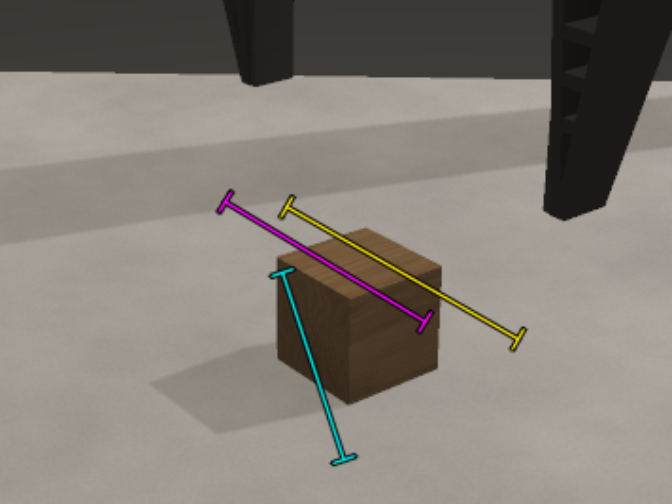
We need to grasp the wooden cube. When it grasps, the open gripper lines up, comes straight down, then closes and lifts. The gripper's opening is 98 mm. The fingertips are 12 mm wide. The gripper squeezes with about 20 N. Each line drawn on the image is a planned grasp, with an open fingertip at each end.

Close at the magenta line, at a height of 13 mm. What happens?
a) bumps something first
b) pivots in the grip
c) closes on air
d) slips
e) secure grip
a
